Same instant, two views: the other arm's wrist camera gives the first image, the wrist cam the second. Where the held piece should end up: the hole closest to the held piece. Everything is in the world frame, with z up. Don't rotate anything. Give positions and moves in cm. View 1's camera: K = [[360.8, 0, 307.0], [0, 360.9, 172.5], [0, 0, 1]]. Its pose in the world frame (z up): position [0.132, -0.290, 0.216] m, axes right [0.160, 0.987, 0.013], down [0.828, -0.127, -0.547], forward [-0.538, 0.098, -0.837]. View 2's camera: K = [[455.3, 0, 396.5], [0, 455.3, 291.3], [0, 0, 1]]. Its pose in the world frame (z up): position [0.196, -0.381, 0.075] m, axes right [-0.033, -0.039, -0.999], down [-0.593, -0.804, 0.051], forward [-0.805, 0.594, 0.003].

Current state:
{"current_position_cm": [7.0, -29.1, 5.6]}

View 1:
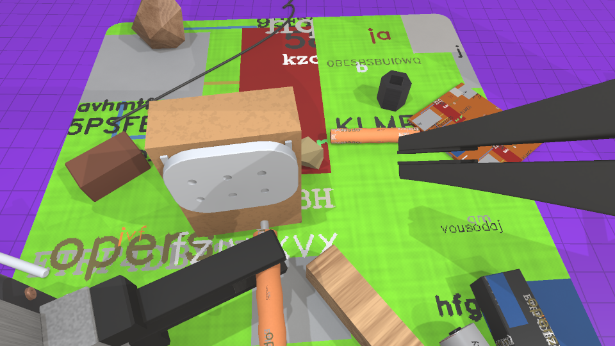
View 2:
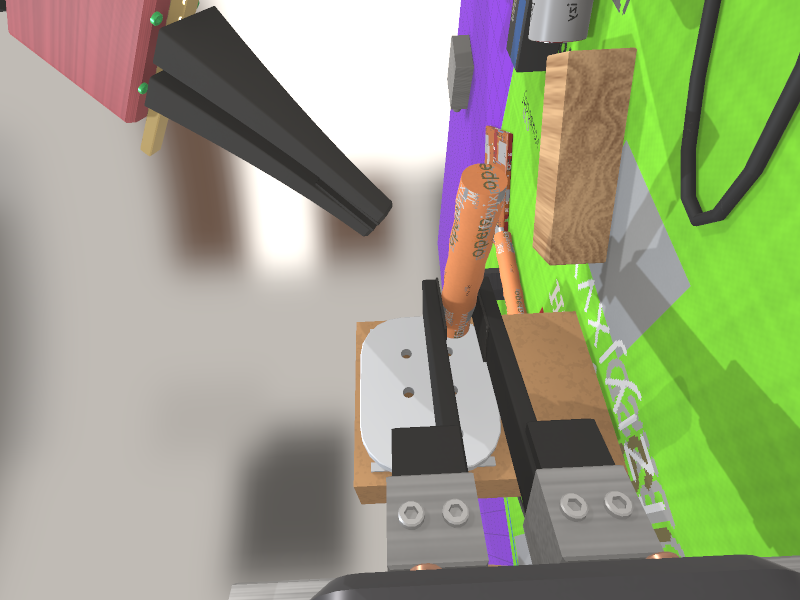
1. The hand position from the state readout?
[7.0, -29.1, 5.6]
